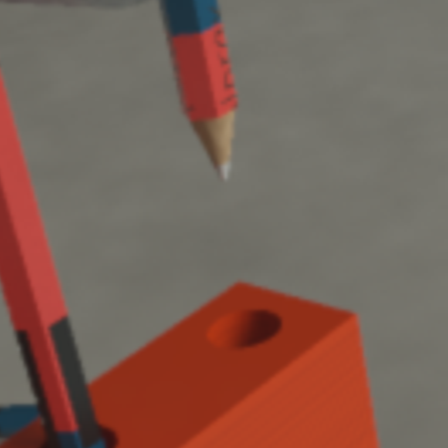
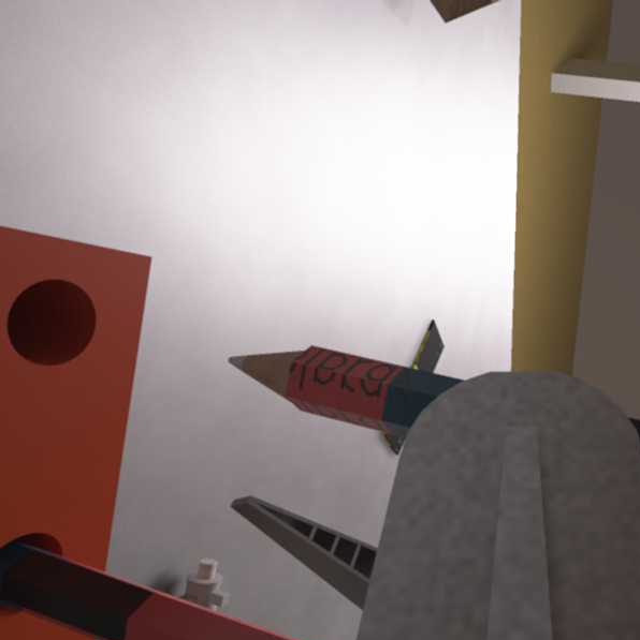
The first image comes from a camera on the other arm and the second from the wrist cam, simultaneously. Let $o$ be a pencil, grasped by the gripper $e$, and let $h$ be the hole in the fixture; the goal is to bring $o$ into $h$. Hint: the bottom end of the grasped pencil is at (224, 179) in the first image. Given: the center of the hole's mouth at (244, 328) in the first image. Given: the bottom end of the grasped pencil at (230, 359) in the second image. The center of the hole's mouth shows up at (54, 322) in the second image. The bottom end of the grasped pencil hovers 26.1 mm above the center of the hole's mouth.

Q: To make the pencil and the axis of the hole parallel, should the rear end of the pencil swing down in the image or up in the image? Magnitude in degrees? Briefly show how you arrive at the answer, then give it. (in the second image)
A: Leading end at (230, 359)
20 mm back along its center line: (371, 394)
If it were straight, that would be at (371, 394)
The difference has a component of 0.0 px down in the image
At about 8.36 px/mm, that's 0.0 / 8.36 = 0.0 mm
Its rear end leans asin(0.0 / 20) = 0° that way
=> 0 deg
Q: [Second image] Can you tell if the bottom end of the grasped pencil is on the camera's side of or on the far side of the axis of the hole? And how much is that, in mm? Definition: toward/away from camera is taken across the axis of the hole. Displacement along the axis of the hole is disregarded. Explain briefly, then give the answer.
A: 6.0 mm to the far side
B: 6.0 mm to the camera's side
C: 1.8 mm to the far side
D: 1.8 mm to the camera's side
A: The second image: leading end at (230, 359), hole at (54, 322)
The first image: leading end at (224, 179), hole at (244, 328)
Let g be the gap along the axis, d the offset away from the second image's camera, and s the offset downward in the second image
s ≈ -0.7 mm
In the second image it looks 17.8 mm out along the axis: 0.63 g + 0.78 d = 17.8
In the first image it looks 22.1 mm out along the axis: 0.87 g - 0.42 d - 0.26 s = 22.1
Solving: g = 26.1 mm, d = 1.8 mm
=> C
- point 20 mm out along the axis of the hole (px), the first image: (221, 215)
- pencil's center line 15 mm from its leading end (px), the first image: (204, 83)
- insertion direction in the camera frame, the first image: [0.18, 0.87, 0.46]
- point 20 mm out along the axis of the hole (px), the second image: (178, 353)
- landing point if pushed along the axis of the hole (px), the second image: (68, 320)
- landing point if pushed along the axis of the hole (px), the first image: (255, 329)
